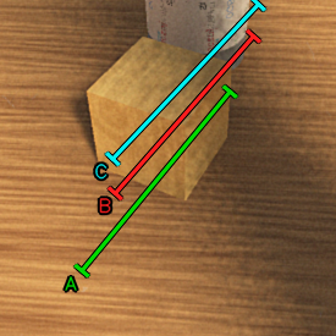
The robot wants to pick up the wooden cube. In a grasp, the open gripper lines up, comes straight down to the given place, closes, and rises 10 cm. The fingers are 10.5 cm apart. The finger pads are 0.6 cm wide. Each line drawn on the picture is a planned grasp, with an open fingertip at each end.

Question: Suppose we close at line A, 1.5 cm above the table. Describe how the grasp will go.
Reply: It's held firmly, and lifts cleanly.
